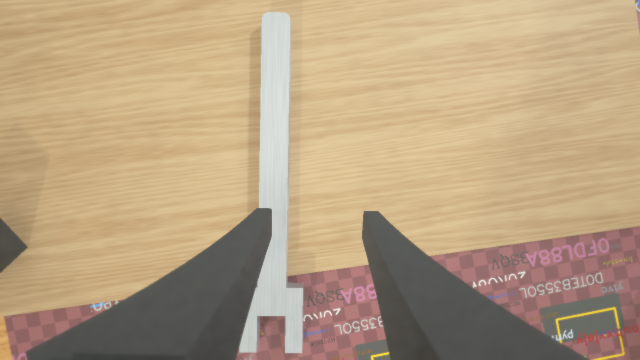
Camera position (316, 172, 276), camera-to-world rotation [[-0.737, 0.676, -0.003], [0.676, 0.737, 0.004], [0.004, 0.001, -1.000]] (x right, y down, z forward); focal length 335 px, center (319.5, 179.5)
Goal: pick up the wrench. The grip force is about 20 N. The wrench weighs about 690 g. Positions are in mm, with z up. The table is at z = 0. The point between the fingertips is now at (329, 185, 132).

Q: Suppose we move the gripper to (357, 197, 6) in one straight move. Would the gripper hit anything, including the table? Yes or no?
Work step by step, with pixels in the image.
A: Path of the gripper's tip: (317, 222) to (301, 237)
Height above the table: 132 mm to 6 mm
After 122 mm, a finger hits the wrench at (277, 242).
Answer: Yes

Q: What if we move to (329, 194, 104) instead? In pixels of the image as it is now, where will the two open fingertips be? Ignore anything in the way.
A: (290, 227) and (366, 229)

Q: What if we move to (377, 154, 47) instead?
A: (205, 220) and (262, 222)
